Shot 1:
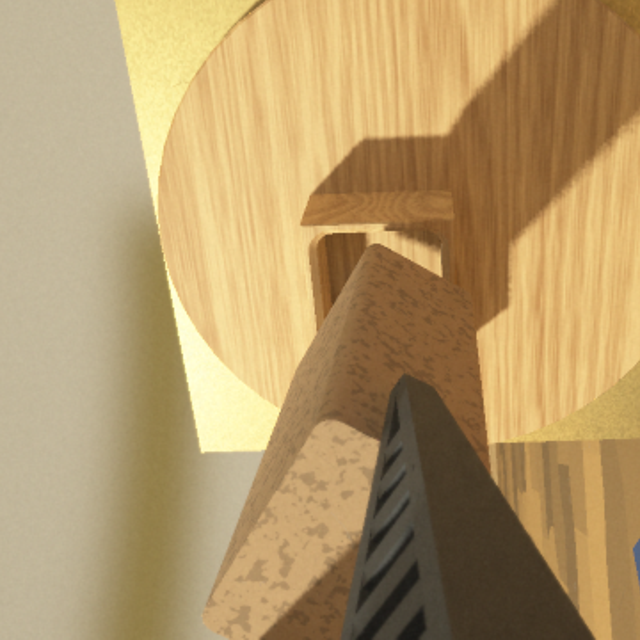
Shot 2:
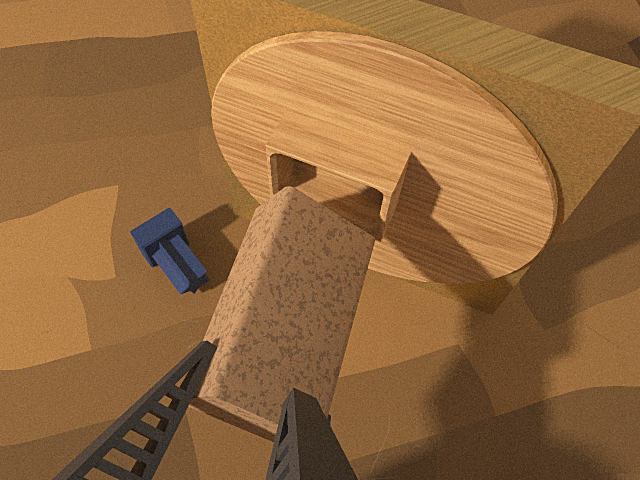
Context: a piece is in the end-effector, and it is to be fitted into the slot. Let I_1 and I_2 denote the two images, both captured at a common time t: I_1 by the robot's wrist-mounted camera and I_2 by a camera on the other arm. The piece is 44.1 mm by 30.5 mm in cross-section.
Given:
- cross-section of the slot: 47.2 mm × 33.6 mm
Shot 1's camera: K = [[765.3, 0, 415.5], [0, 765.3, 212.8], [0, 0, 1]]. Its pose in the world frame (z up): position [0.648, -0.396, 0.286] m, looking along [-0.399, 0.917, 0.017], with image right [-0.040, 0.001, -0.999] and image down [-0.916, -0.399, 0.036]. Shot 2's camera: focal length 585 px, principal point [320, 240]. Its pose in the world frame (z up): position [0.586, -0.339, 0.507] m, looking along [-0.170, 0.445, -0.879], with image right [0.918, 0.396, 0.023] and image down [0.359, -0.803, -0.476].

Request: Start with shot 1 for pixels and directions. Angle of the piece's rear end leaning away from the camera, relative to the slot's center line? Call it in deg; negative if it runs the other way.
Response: -7

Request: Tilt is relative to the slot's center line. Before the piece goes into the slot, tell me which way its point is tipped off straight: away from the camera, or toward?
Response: Away

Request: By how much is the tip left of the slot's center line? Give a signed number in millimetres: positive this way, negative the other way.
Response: -0.4

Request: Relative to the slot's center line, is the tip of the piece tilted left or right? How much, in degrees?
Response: right, 2°

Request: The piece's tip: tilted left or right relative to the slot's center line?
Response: right

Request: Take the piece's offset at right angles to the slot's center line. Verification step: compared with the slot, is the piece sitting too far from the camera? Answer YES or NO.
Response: NO

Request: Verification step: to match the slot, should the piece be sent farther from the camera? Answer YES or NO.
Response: YES

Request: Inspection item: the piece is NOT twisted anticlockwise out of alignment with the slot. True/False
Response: True

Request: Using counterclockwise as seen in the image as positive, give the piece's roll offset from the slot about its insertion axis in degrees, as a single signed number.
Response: -32
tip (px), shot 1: [382, 337]
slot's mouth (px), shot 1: [382, 312]
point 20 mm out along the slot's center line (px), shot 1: [379, 353]
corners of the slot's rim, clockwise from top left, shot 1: [314, 237], [441, 232], [445, 380], [329, 384]
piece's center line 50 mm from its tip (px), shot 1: [364, 447]
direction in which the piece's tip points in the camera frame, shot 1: [0.03, -0.27, 0.96]
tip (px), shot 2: [314, 224]
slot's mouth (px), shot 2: [326, 196]
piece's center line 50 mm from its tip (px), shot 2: [277, 335]
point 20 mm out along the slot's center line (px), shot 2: [306, 234]
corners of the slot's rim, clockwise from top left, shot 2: [273, 153], [383, 194], [374, 235], [277, 198]
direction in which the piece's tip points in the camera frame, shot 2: [0.27, -0.83, 0.48]
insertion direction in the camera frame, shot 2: [0.40, -0.80, 0.45]
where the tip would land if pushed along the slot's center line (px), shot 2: [328, 198]
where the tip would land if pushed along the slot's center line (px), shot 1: [384, 308]

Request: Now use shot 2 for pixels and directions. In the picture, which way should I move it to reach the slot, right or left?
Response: left

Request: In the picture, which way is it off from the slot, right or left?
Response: right
